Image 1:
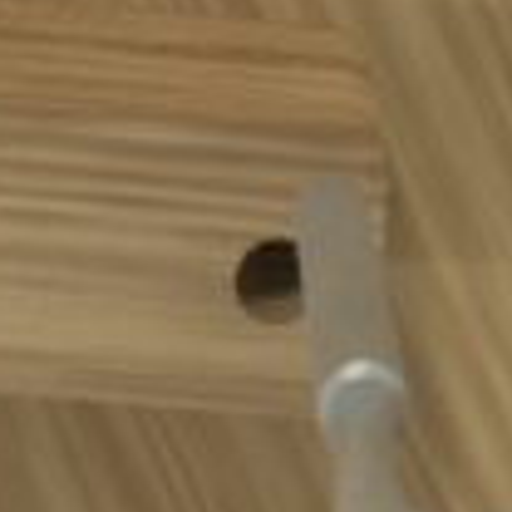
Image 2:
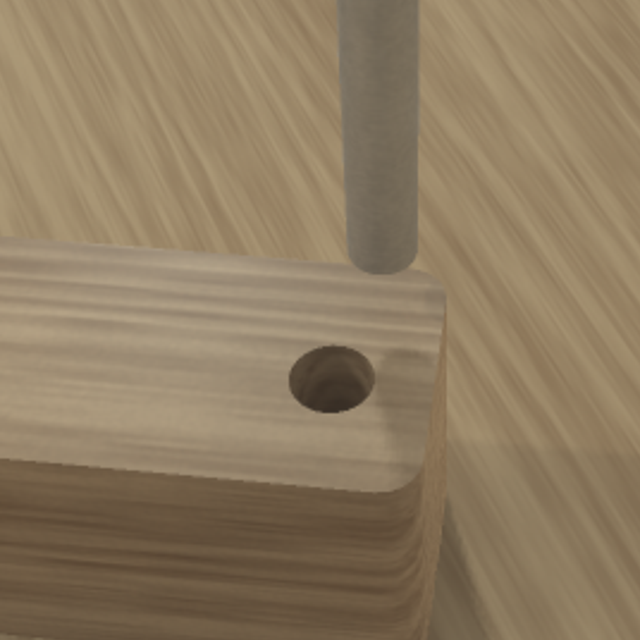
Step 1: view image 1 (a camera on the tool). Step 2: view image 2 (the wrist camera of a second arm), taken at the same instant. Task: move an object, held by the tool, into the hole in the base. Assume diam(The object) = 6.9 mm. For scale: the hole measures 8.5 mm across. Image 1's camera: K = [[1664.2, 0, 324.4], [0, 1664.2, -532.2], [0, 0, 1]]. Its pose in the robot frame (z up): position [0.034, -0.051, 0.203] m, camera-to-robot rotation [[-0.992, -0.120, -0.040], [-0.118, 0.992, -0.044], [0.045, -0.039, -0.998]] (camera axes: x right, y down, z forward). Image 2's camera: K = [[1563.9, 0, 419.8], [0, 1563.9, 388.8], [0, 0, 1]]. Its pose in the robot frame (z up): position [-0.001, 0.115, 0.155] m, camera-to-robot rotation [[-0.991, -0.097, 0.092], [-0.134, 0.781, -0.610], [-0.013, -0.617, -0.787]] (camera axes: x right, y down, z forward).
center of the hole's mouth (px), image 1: (277, 282)
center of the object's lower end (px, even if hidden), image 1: (329, 205)
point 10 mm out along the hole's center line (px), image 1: (279, 330)
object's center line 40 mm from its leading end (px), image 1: (367, 432)
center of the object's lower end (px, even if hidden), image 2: (382, 253)
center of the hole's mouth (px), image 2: (331, 378)
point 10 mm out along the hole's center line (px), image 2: (325, 311)
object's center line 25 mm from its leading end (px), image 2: (378, 53)
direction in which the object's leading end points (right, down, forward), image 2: [-0.01, 0.62, 0.79]
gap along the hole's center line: 7.0 mm
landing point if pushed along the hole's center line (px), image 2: (384, 300)
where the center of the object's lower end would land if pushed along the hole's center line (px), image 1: (326, 177)
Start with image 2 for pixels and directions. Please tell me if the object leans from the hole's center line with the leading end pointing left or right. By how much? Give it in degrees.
left, 1 degree
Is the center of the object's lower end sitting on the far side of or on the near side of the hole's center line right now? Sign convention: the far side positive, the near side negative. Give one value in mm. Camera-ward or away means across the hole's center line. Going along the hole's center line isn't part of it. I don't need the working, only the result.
9.6
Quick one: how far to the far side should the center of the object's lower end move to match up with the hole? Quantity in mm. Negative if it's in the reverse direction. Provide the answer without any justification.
-9.6
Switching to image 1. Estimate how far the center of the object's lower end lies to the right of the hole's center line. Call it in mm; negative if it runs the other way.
5.6
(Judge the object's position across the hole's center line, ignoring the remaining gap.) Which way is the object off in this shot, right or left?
It's off to the right.
